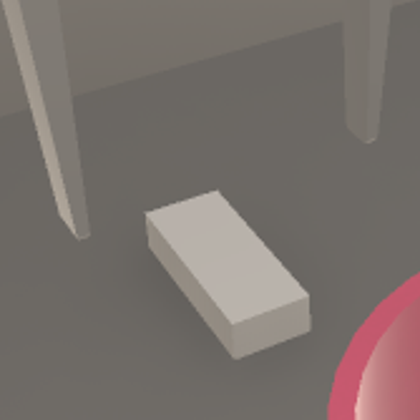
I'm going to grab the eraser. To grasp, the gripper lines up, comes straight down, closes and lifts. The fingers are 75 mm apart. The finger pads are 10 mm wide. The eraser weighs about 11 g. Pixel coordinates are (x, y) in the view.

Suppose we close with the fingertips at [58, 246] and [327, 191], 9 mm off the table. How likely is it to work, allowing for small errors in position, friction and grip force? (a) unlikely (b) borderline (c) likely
b
